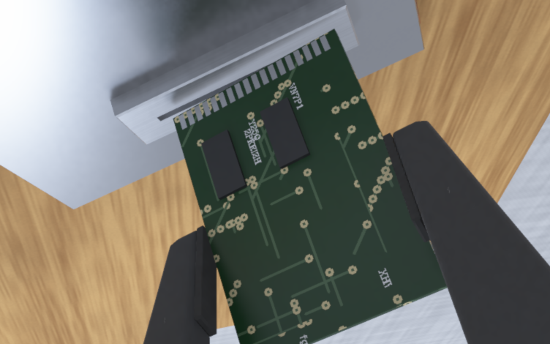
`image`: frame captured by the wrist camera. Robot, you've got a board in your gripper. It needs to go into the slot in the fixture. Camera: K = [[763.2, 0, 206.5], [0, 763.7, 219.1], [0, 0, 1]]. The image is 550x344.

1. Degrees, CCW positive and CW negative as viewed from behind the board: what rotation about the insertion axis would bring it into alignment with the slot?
-6.6°
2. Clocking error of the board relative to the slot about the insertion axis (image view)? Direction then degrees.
CCW 6.6 deg
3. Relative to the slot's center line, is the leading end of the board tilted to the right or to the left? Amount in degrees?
Right, 0.6°
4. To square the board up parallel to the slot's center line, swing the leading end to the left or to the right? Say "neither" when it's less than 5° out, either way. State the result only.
neither
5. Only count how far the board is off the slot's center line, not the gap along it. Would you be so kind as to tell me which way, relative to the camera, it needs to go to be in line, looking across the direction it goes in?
Away from the camera
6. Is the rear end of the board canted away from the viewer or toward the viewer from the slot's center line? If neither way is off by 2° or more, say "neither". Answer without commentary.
Toward
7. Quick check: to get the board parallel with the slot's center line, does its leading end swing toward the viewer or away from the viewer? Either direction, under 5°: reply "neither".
neither
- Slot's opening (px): (238, 81)
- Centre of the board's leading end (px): (251, 76)
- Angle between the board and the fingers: 30.0°
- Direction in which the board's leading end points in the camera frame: [-0.26, -0.86, 0.45]
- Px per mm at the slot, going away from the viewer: 2.5
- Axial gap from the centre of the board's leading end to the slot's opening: 2.3 mm
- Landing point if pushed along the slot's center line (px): (248, 67)
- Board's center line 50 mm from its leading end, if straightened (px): (334, 294)
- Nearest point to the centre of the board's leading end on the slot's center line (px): (241, 90)
